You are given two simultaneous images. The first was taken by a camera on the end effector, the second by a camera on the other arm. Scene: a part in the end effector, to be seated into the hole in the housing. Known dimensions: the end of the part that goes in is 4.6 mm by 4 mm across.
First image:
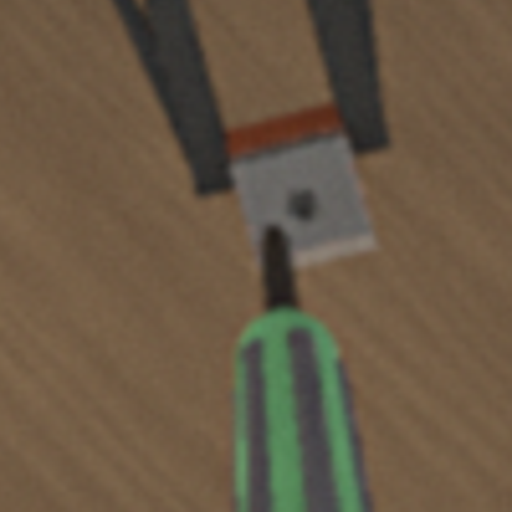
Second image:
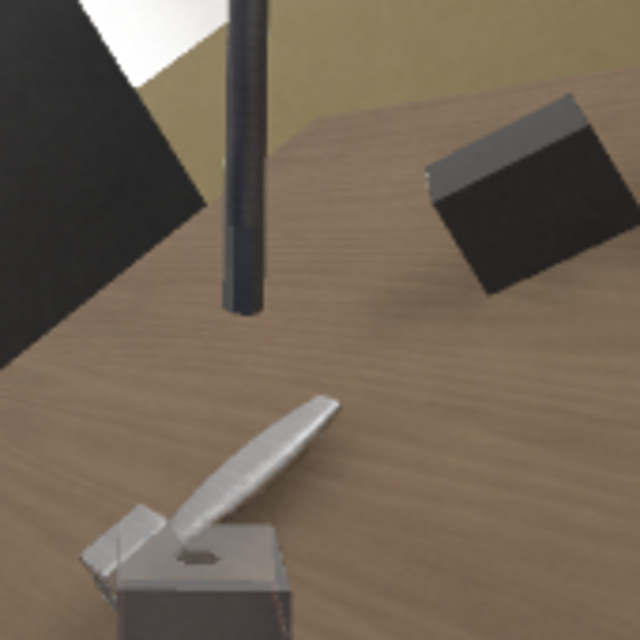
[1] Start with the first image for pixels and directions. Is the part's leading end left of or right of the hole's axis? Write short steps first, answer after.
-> Leading end at (275, 238), hole at (303, 206)
Gap along the axis ≈ 29.8 mm
Pushed straight in, it lands at (264, 181)
Its miss has a component of 33.0 px left
Scale that way ≈ 6.23 px/mm
Offset = 33.0 / 6.23 = 5.3 mm
Answer: Left
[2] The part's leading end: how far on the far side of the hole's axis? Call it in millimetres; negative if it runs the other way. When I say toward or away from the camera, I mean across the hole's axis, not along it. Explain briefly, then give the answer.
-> The first image: leading end at (275, 238), hole at (303, 206)
The second image: leading end at (243, 311), hole at (199, 555)
Let g be the gap along the axis, d the offset away from the first image's camera, and s the offset to the right in the first image
s ≈ -5.3 mm
In the first image it looks 3.4 mm out along the axis: 0.28 g + 0.96 d + 0.03 s = 3.4
In the second image it looks 25.5 mm out along the axis: 0.92 g + 0.38 d = 25.5
Solving: g = 29.8 mm, d = -5.0 mm
Answer: -5.0
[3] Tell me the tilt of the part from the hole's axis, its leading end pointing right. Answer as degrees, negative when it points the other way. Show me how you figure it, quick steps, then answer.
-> Leading end at (275, 238)
50 mm back along its center line: (288, 371)
If it were straight, that would be at (299, 372)
The difference has a component of 10.9 px left
At about 8.62 px/mm, that's 10.9 / 8.62 = 1.3 mm
Its rear end leans asin(1.3 / 50) = 1° that way, so its leading end points right
Answer: +1
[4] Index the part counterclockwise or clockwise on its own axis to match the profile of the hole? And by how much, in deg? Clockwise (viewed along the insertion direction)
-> Can't tell exactly from this view: somewhere between 2° clockwise and 39° counterclockwise. A closer look or another angle would help.
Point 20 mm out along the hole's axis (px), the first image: (313, 245)
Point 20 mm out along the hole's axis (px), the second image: (197, 384)
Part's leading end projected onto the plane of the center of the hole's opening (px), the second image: (245, 576)
